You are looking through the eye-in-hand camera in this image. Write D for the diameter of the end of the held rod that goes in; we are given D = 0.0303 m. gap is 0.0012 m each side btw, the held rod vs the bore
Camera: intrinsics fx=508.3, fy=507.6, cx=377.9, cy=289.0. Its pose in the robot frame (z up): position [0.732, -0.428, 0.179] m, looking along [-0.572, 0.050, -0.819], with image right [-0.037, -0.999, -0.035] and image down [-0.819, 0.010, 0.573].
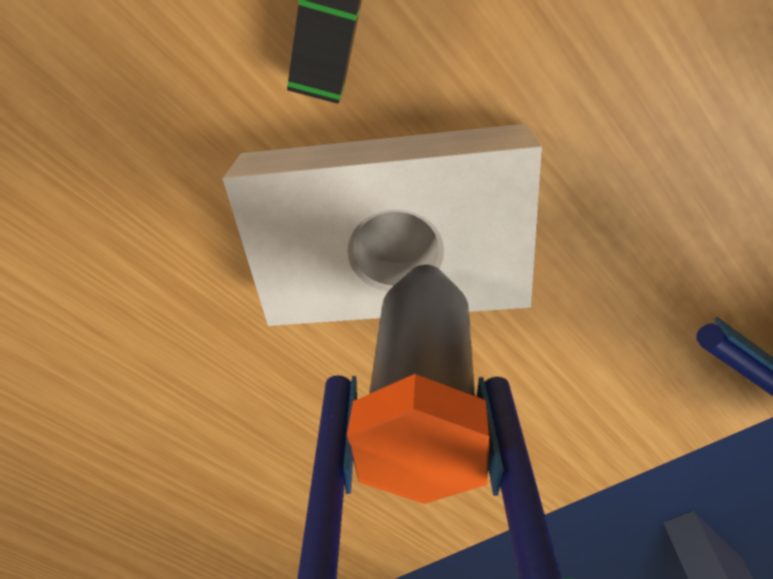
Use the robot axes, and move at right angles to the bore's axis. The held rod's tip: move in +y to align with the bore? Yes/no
yes

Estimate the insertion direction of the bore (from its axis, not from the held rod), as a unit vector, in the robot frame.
[0.00, 0.00, -1.00]

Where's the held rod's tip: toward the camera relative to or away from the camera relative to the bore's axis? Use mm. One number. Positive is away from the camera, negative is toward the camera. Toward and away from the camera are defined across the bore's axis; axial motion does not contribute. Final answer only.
+8.3

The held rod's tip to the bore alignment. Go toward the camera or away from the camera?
toward

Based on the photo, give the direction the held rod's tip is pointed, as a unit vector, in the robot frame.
[0.03, -0.06, -1.00]

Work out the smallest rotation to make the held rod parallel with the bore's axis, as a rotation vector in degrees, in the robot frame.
[4, 2, 0]

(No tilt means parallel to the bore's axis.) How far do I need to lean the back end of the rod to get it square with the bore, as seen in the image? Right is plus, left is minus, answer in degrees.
4°

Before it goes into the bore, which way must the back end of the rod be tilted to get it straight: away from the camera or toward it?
The back end must be tilted 2° toward the camera.

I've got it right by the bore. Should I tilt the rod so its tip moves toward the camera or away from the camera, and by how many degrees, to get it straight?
Tip away from the camera, 2°

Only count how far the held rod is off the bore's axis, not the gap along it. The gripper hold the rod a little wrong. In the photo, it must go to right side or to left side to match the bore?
Left side

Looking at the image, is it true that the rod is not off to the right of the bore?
No
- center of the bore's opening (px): (395, 253)
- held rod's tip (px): (426, 280)
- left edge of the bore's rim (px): (352, 254)
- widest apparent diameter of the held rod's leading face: 39 px
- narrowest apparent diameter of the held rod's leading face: 32 px
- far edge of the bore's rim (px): (397, 288)
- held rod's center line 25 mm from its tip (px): (424, 323)
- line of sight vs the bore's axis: 31 deg
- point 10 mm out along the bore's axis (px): (395, 267)
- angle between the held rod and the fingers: 5 deg
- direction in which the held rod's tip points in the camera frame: [0.10, -0.60, 0.80]
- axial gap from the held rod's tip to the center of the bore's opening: 7.2 mm
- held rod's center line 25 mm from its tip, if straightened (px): (429, 322)
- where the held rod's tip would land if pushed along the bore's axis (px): (425, 270)
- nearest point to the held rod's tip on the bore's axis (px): (395, 263)
